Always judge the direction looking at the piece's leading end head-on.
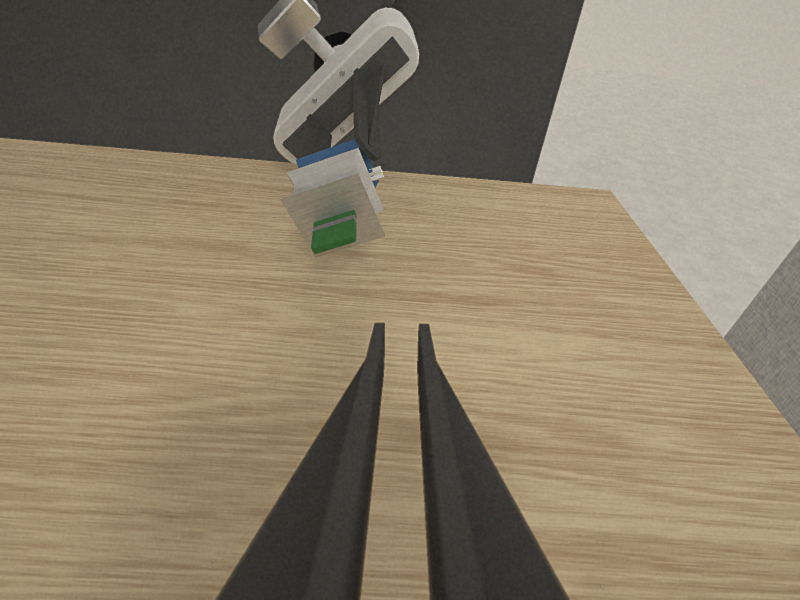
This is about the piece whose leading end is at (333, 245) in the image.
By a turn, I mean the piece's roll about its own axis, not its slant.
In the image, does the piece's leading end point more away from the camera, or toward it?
Toward
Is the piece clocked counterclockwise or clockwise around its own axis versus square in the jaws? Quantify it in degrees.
22° clockwise
